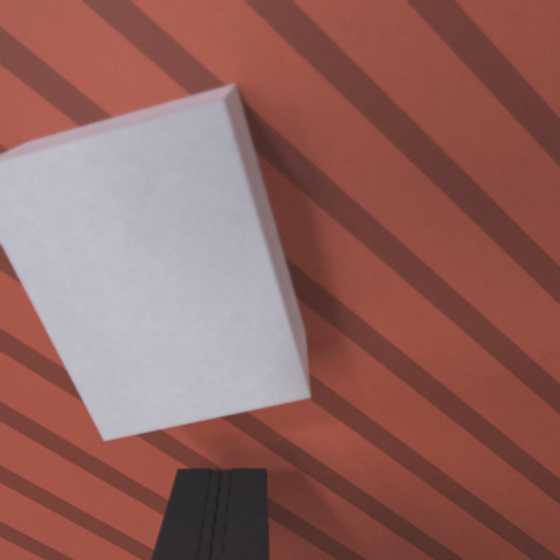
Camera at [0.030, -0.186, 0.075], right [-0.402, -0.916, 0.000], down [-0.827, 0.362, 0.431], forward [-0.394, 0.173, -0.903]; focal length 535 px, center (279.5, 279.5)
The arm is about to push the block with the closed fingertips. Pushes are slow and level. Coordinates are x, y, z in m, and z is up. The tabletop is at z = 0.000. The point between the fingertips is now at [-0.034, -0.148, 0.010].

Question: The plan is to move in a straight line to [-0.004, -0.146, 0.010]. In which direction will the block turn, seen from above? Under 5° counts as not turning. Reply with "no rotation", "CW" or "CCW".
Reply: CW

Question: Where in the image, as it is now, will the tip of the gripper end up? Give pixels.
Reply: [125, 378]

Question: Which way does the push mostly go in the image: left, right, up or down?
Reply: up

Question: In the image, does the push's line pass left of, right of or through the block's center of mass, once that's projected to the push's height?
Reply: Left of it
